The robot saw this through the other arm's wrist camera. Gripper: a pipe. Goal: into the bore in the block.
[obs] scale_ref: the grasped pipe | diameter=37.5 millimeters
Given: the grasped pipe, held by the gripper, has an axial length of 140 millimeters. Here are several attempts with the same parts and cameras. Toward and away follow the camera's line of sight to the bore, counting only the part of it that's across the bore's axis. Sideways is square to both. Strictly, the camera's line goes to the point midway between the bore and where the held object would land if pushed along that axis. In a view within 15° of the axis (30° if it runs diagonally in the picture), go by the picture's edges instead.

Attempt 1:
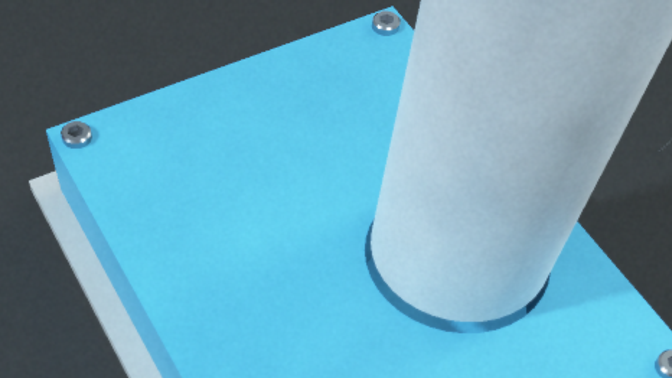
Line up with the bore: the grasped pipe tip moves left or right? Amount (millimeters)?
0.0 mm
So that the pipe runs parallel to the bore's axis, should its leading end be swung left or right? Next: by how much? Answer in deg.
0°
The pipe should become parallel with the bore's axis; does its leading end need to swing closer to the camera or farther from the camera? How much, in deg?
0°
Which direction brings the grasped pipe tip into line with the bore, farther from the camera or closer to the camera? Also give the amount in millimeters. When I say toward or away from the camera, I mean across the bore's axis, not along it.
0.0 mm
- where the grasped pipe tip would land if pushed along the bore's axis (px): [457, 255]
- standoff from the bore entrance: 2.7 mm

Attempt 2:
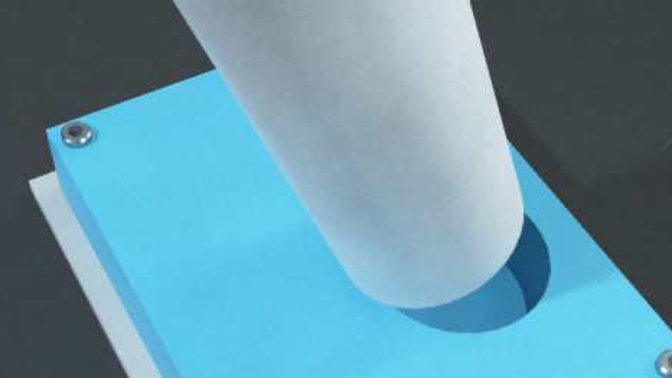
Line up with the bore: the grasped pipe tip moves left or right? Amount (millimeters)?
7.6 mm right
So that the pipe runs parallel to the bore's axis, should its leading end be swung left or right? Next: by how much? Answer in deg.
22° left
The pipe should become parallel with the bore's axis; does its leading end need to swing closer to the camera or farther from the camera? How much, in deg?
12° closer
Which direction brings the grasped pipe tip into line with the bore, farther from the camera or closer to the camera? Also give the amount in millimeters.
3.3 mm farther
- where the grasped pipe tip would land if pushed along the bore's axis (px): [418, 256]
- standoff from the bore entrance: 10.1 mm

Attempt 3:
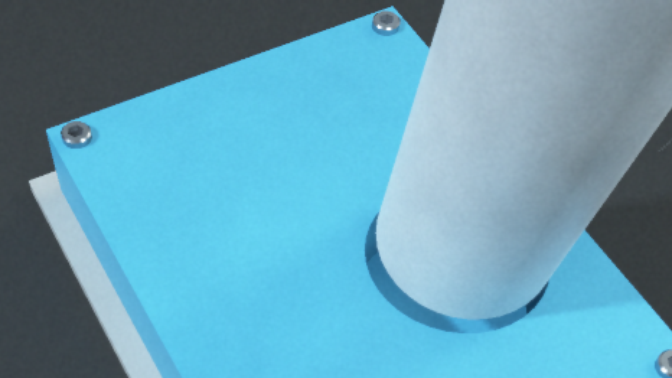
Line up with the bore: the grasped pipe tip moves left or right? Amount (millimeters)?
0.5 mm left
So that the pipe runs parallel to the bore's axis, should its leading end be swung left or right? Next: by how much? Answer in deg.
4° right
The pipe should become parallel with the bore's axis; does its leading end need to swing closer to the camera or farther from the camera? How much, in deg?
6° closer
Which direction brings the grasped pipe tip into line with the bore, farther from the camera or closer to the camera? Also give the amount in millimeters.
0.7 mm closer
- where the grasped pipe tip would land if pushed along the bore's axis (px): [460, 253]
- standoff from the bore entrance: 5.1 mm

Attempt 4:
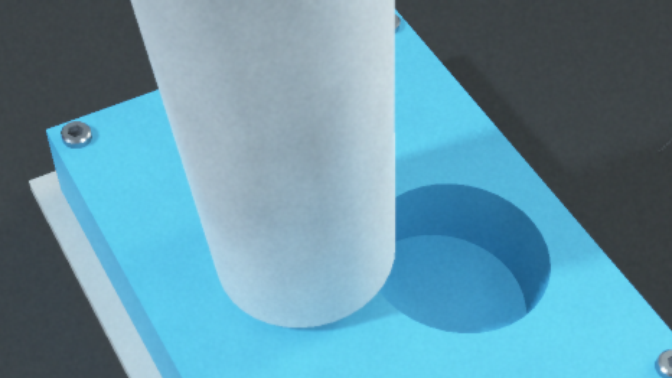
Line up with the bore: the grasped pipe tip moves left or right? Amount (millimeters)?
31.4 mm right
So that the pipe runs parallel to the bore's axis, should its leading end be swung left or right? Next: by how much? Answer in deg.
9° left
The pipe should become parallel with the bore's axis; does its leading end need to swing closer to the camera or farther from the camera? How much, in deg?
4° closer
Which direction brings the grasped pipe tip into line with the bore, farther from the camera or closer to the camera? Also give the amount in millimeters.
9.6 mm farther
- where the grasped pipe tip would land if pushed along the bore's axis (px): [303, 259]
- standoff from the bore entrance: 3.2 mm

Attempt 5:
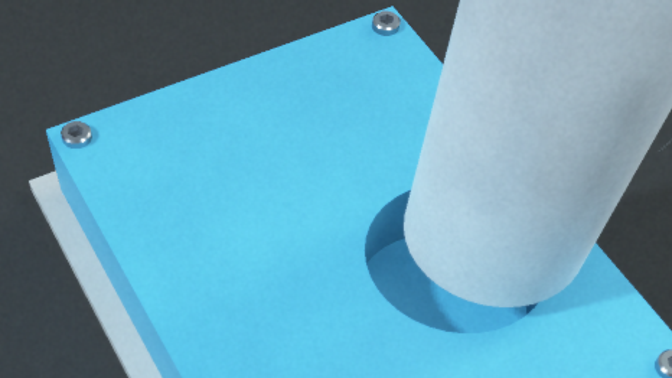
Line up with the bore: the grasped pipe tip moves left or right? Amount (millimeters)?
5.5 mm left
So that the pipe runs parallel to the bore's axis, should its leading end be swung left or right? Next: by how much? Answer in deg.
0°
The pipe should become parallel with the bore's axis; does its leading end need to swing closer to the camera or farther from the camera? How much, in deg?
0°
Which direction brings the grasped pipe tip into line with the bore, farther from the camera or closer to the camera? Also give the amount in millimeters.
3.7 mm closer
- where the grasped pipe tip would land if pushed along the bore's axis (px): [486, 250]
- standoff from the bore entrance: 6.1 mm

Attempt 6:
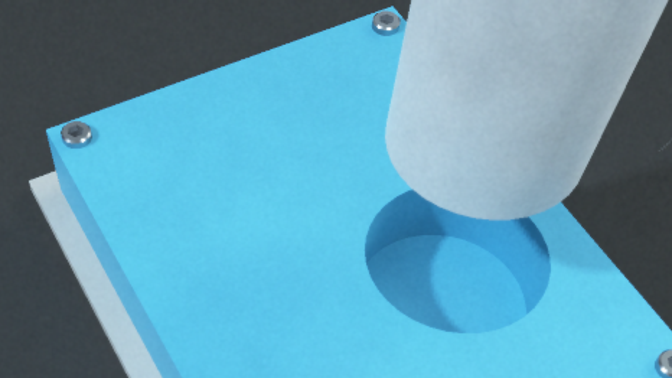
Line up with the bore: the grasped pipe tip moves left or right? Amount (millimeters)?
2.2 mm right
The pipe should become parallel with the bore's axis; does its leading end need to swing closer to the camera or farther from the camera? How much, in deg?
0°
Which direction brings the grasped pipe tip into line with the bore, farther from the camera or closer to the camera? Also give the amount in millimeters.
4.8 mm closer
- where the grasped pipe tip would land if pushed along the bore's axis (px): [453, 235]
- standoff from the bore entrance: 27.6 mm
